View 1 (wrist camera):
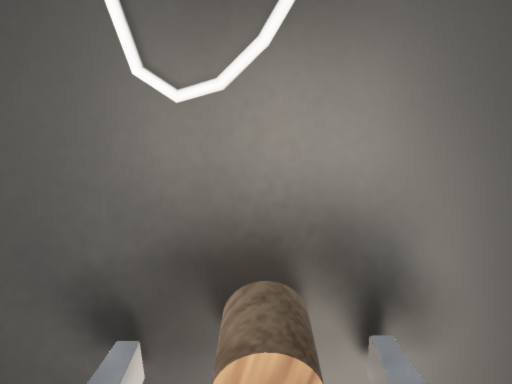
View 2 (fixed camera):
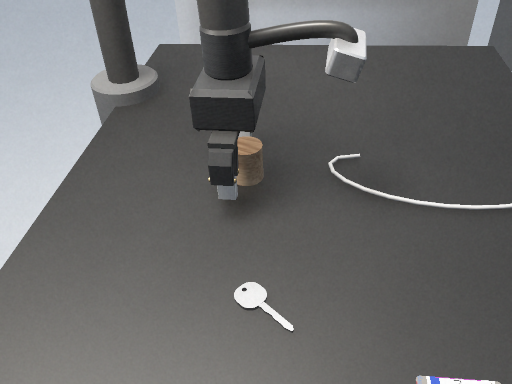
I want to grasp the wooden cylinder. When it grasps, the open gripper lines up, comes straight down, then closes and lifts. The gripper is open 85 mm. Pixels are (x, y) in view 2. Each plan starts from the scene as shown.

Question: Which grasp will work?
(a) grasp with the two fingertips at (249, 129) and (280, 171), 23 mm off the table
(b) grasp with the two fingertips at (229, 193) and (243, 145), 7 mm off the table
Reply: (b)

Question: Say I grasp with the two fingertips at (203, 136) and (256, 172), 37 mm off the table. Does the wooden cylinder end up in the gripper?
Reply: No.

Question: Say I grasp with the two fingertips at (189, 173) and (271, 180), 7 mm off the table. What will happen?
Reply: It's held firmly, and lifts cleanly.

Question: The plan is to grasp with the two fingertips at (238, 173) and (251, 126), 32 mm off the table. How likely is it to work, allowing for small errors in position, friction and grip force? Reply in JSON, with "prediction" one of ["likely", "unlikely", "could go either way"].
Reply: {"prediction": "likely"}

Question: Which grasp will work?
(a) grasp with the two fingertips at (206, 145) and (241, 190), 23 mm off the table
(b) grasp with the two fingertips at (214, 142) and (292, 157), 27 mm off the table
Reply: (b)

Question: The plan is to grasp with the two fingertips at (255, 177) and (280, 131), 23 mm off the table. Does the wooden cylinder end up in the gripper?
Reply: No.

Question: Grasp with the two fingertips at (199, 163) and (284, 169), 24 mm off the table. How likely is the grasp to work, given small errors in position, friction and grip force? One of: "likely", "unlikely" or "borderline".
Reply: borderline
